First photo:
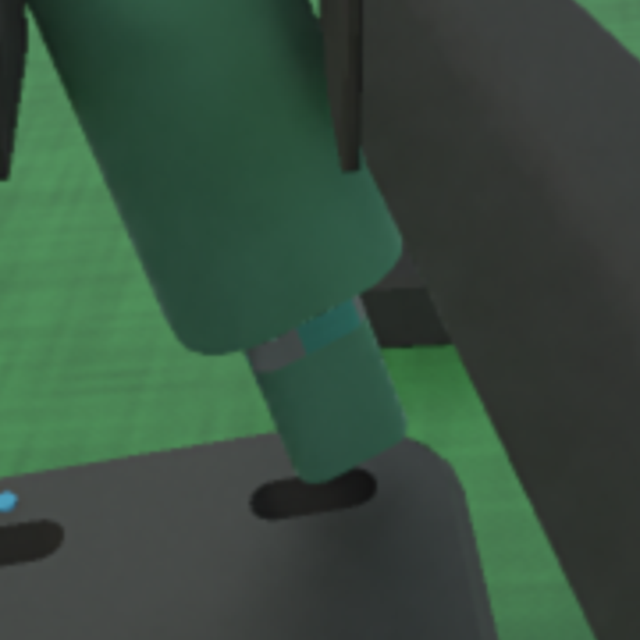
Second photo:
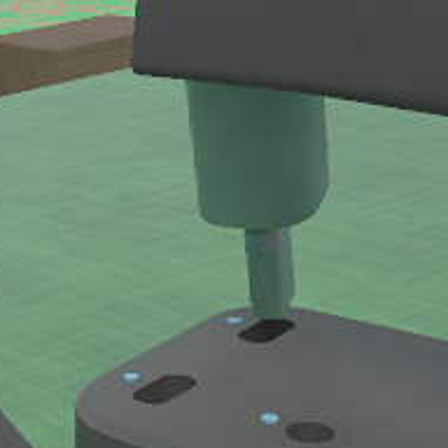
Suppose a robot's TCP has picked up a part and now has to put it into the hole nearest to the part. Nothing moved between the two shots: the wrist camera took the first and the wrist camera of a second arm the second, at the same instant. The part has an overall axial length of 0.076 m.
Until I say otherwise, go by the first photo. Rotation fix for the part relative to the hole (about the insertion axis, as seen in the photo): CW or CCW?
CW

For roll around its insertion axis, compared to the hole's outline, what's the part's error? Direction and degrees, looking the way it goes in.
Counterclockwise 16°

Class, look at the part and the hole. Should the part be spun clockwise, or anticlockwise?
clockwise

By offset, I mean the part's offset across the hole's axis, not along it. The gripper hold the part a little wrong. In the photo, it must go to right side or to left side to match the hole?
Left side

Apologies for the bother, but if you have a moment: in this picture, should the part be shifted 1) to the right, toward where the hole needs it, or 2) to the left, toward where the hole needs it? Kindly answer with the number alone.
2

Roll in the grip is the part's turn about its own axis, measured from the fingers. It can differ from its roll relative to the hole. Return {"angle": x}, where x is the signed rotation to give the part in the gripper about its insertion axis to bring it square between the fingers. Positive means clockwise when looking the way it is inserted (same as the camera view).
{"angle": 16}

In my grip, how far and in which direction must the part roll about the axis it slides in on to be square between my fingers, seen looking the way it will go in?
16° clockwise

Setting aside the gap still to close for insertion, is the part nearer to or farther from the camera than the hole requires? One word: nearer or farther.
farther

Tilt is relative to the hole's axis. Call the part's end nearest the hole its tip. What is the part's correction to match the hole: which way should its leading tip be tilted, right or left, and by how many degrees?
Left, 11 degrees

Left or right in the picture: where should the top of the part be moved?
Right
